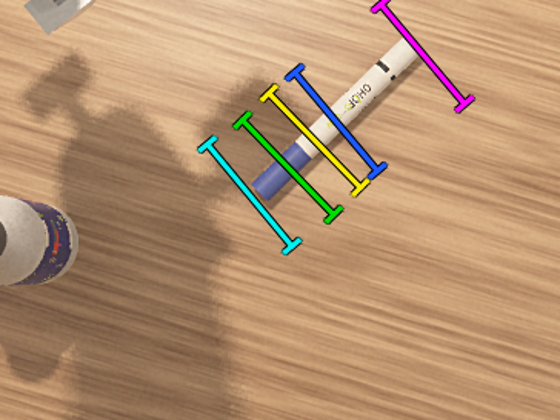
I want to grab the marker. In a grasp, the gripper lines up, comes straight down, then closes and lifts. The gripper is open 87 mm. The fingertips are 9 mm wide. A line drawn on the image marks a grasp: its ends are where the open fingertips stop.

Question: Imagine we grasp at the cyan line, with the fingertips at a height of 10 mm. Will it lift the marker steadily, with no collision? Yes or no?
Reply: No
